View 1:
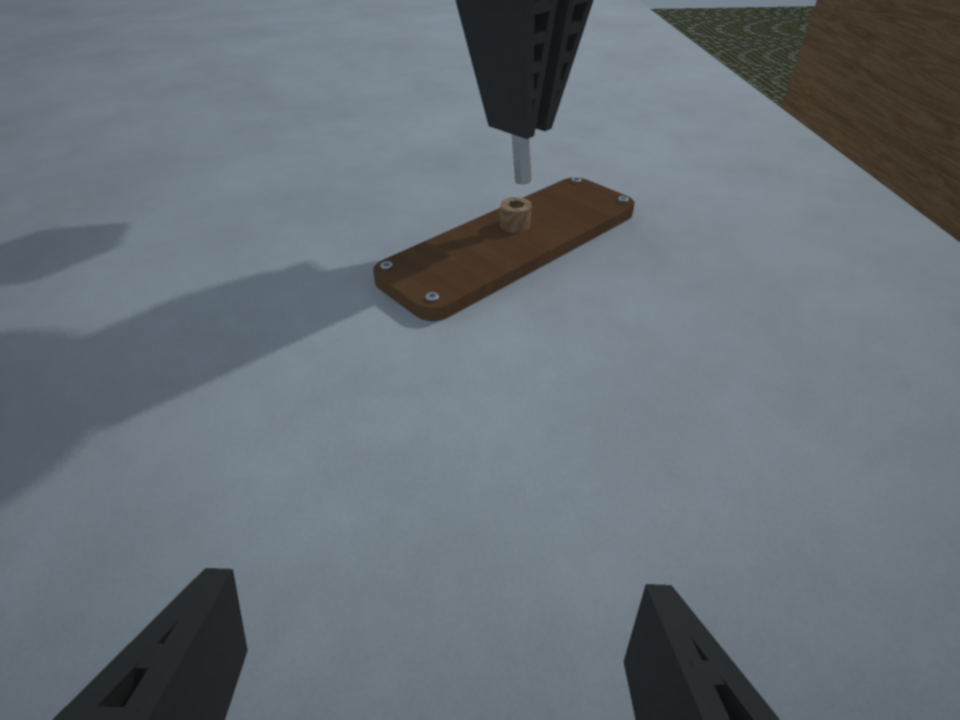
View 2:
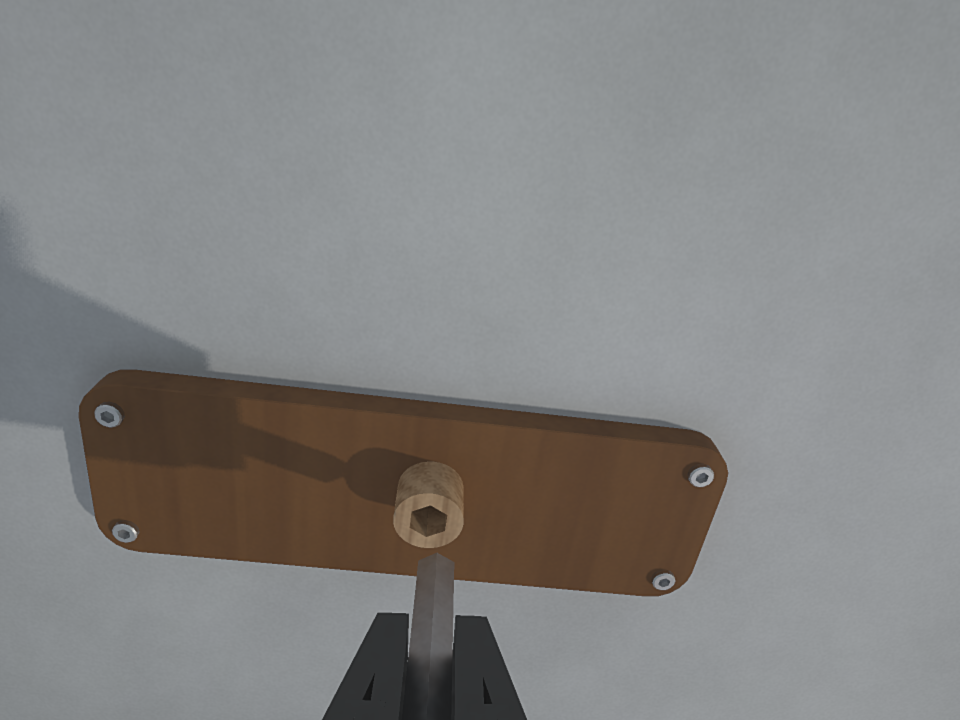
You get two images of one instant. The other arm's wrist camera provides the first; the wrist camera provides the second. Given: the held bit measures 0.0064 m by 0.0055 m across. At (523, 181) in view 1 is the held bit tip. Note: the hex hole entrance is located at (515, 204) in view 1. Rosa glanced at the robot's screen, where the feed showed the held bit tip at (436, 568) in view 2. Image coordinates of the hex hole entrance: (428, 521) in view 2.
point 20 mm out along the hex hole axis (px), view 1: (518, 151)
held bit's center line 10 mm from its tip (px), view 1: (521, 154)
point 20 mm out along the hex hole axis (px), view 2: (421, 619)
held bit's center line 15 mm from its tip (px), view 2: (431, 638)
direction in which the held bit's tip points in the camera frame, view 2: [-0.02, -0.33, 0.94]
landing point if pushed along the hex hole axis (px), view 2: (438, 529)
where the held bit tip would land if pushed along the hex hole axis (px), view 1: (522, 204)
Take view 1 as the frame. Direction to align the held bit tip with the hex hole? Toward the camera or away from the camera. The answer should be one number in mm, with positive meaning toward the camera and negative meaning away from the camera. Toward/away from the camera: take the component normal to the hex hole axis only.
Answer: 0.2
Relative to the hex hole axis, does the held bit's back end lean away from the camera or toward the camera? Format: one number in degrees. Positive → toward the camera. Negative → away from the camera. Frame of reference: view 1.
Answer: -5
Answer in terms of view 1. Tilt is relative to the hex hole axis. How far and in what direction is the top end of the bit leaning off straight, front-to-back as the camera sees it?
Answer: 5° away from the camera
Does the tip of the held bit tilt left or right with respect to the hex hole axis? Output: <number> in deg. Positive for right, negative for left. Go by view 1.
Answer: 6
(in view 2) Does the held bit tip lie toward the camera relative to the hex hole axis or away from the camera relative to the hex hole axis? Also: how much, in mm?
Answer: 1.7 mm away
